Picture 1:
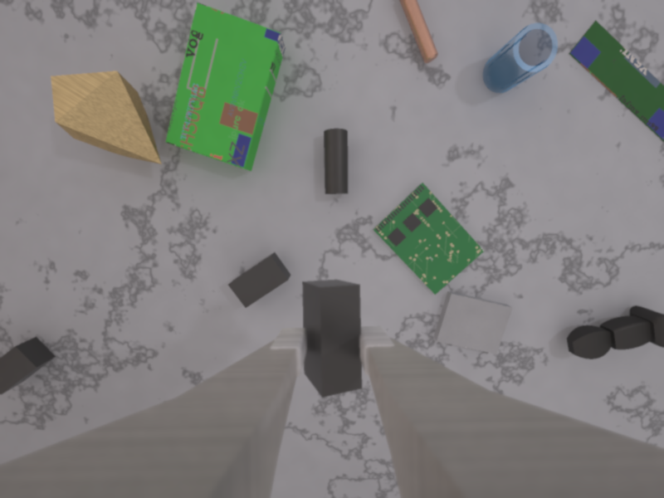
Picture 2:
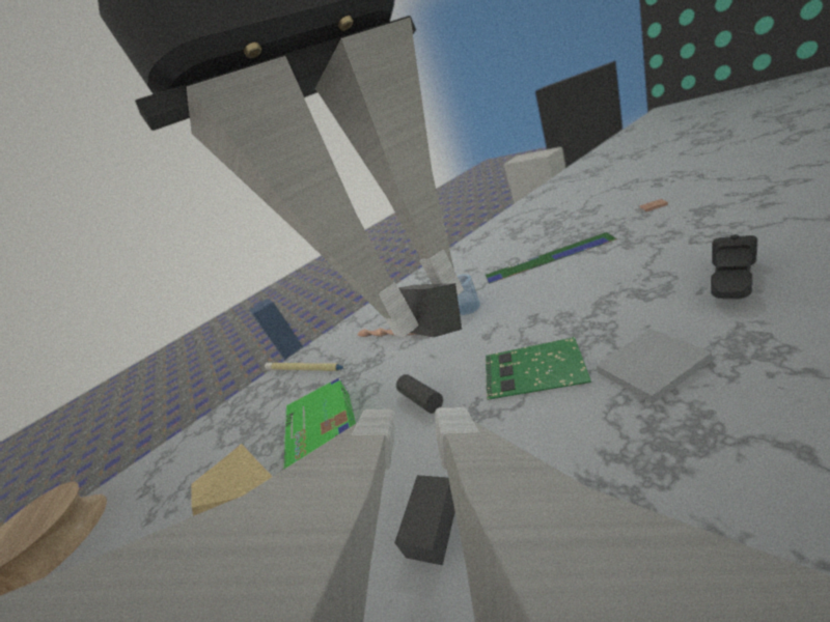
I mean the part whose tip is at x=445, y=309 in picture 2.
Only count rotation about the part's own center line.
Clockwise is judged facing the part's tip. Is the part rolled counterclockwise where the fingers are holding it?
no
